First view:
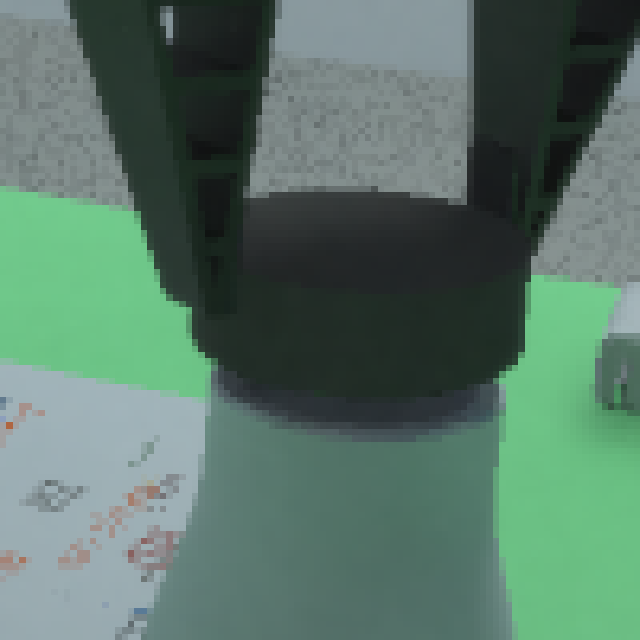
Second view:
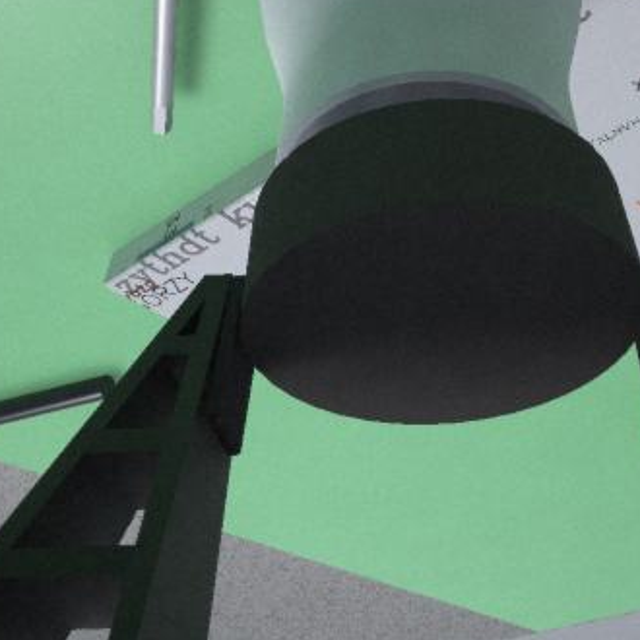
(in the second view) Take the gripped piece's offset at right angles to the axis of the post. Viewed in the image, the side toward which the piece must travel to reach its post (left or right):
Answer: Left

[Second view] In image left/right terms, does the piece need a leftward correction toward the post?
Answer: Yes
